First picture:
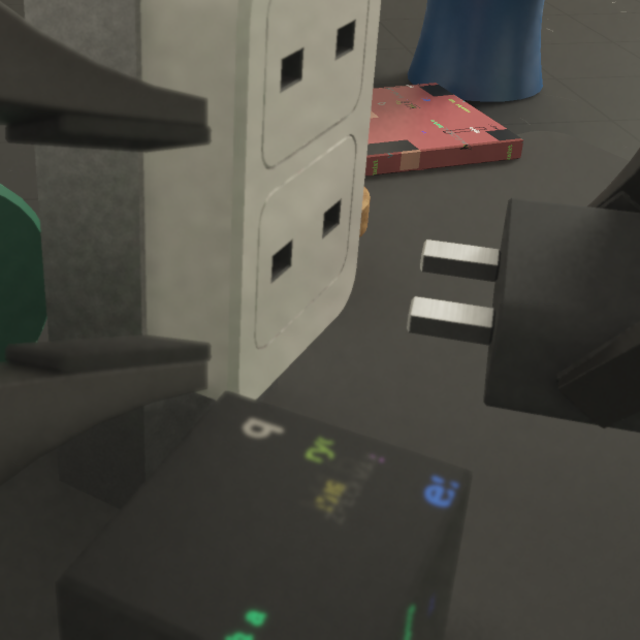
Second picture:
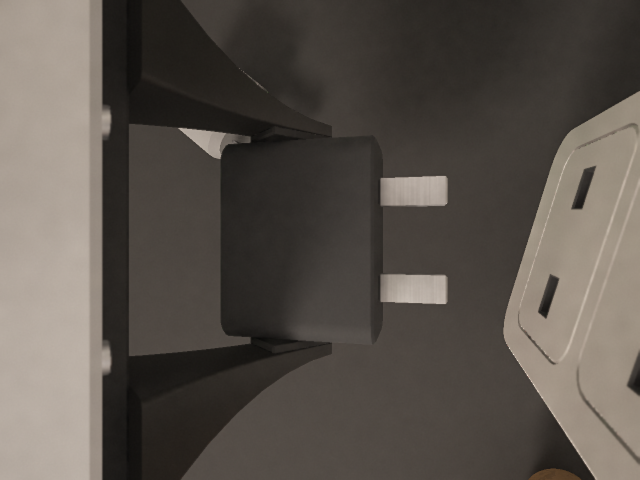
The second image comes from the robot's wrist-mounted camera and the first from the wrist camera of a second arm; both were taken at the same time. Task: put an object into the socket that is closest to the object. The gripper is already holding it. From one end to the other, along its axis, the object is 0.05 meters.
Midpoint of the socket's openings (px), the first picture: [307, 239]
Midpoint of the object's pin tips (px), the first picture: [415, 283]
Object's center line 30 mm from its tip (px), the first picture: [577, 306]
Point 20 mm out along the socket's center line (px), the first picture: [402, 265]
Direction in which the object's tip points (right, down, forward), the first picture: [-0.95, -0.14, 0.28]
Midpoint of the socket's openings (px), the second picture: [565, 243]
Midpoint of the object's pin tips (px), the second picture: [447, 239]
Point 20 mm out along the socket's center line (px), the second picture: [462, 217]
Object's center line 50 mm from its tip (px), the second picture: [242, 239]
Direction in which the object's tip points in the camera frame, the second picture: [0.97, 0.00, -0.24]
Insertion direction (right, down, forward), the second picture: [0.94, 0.26, -0.22]
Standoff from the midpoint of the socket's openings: 21.2 mm
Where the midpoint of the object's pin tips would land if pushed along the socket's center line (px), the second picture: [547, 266]
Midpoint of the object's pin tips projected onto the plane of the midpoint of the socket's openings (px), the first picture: [318, 255]
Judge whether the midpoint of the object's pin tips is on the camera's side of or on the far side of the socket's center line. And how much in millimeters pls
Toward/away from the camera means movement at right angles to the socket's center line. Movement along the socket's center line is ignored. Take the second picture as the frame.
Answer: Far side, 6.3 mm
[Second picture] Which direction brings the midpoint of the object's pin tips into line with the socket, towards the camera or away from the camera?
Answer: Towards
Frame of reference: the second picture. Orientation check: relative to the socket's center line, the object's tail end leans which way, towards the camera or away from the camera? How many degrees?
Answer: 0°
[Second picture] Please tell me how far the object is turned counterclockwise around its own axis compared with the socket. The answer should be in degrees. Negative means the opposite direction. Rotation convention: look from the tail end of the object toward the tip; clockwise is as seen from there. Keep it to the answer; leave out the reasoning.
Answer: 3
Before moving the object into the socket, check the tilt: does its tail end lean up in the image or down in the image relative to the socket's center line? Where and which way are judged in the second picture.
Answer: Down
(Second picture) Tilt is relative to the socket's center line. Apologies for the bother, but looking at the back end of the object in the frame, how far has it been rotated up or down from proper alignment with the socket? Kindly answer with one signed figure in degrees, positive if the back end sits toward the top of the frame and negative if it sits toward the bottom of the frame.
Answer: -15°
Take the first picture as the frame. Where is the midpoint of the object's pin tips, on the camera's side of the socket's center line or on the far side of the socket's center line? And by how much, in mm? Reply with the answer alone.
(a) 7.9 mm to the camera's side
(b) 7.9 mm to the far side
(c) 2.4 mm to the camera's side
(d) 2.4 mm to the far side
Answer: b
